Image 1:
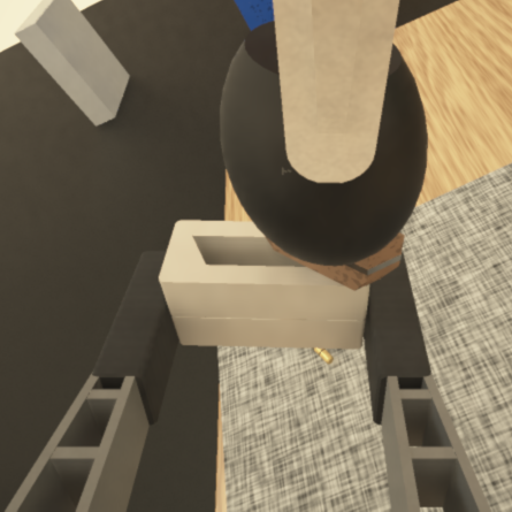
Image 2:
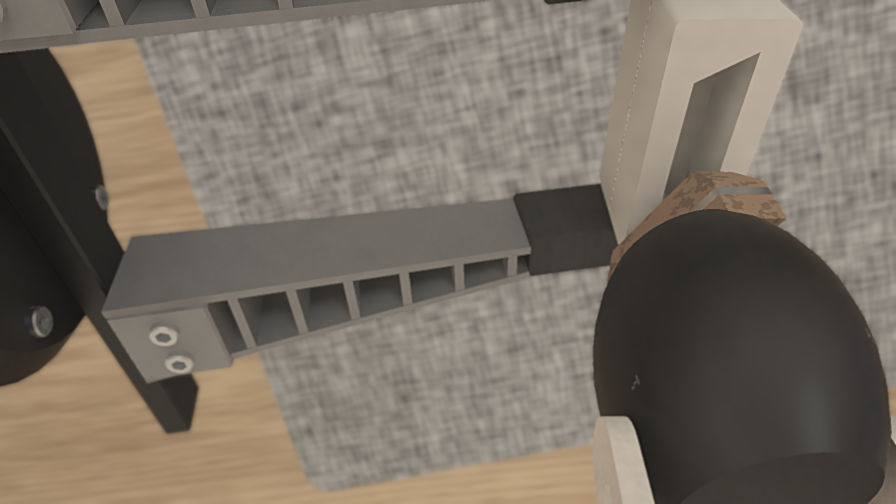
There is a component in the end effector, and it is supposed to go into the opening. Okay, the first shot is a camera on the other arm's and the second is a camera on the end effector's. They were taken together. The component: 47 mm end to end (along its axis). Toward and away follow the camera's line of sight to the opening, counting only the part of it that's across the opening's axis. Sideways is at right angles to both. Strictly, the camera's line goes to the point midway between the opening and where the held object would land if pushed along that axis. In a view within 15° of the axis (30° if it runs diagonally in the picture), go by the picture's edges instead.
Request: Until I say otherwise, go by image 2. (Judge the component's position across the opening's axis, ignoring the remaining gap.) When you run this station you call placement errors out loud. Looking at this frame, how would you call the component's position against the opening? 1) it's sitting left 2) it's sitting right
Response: 1
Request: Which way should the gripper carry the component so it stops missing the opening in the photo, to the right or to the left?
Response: It should carry it to the right.
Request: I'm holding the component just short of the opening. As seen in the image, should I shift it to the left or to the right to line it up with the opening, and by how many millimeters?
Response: To the right, 8.5 mm
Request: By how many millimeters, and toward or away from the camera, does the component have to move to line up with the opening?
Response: 7.4 mm toward the camera.
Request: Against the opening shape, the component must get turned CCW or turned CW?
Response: CCW
